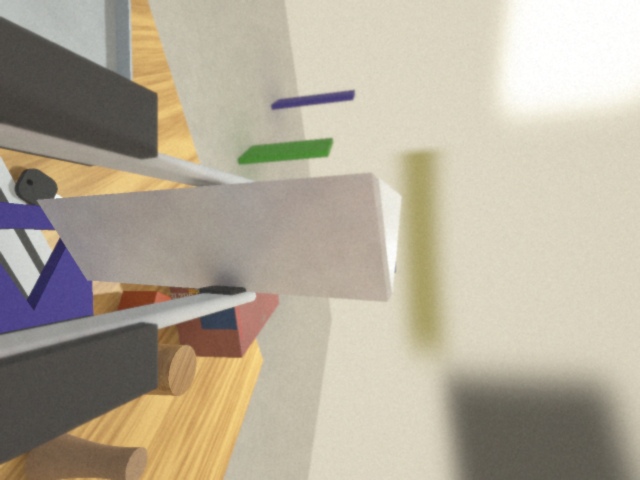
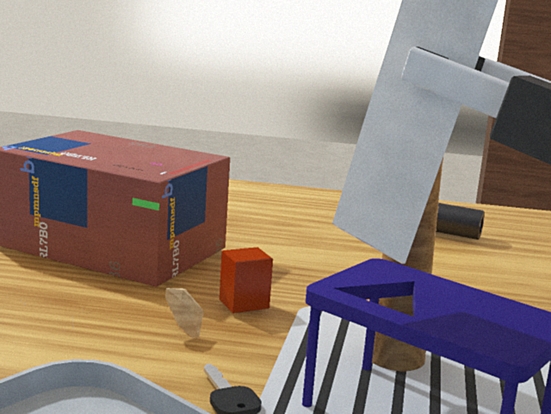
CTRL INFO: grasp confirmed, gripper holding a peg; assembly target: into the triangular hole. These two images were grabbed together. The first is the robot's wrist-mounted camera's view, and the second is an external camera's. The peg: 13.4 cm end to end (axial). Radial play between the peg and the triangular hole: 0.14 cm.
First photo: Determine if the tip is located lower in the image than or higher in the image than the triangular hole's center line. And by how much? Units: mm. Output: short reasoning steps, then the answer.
Tip at [85, 230], triangular hole at [32, 255]
Gap along the axis ≈ 28.2 mm
Pushed straight in, it lands at [33, 232]
Its miss has a component of 23.2 px up in the image
Scale that way ≈ 2.19 px/mm
Offset = 23.2 / 2.19 = 10.6 mm
Final answer: Higher, 10.6 mm
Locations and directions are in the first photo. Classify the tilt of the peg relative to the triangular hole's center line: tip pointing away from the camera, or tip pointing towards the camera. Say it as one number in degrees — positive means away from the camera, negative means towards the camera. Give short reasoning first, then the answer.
Tip at [85, 230]
50 mm back along its center line: [170, 228]
If it were straight, that would be at [188, 224]
The difference has a component of 15.5 px towards the camera
At about 1.5 px/mm, that's 15.5 / 1.5 = 10.3 mm
Its back end leans asin(10.3 / 50) = 12° that way, so its tip points away from the camera
Final answer: 12
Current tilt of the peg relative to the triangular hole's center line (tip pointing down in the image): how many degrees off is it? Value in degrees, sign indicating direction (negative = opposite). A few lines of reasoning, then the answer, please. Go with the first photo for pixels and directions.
Tip at [85, 230]
50 mm back along its center line: [170, 228]
If it were straight, that would be at [188, 224]
The difference has a component of 3.6 px down in the image
At about 2.52 px/mm, that's 3.6 / 2.52 = 1.4 mm
Its back end leans asin(1.4 / 50) = 2° that way, so its tip points up in the image
Final answer: -2
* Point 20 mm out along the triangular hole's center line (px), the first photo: [69, 254]
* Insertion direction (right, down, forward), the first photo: [-0.98, 0.04, 0.20]
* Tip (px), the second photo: [380, 240]
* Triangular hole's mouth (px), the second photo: [387, 294]
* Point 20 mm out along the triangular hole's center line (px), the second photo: [392, 253]
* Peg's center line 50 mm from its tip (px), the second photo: [416, 133]
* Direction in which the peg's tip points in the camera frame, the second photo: [-0.25, 0.90, 0.37]
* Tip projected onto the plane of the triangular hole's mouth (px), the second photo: [373, 300]
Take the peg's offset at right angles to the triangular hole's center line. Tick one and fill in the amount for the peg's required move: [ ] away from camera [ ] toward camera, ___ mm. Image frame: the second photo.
Away from camera, 8.9 mm
